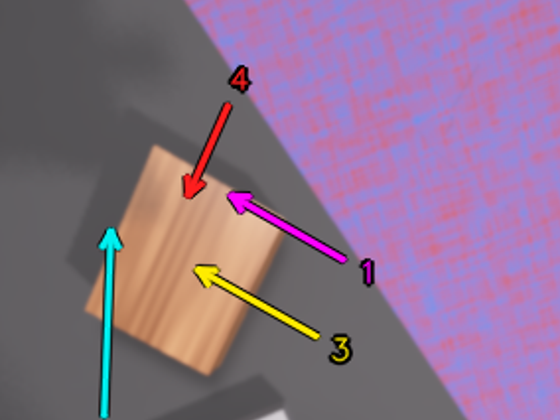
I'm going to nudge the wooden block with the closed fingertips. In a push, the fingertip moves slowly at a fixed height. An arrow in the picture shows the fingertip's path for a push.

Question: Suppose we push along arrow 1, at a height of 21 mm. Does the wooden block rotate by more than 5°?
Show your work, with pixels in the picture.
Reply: The push goes from [343, 259] to [231, 195].
In the picture, it goes mostly left.
The center of mass is at [191, 266].
The push's line passes above the center of mass.
Pushing left, above the center of mass, turns it counterclockwise.
Answer: Yes
